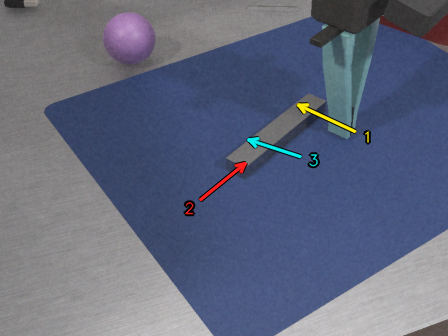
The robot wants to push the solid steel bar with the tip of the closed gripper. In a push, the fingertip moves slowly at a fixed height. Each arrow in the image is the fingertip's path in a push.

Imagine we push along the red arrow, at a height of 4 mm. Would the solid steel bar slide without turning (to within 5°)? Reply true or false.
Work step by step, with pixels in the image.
The push goes from (200, 199) to (244, 163).
In the image, it goes mostly right.
The center of mass is at (278, 133).
The push's line passes through the center of mass.
Pushing right, through the center of mass, slides it with almost no turn.
Answer: true
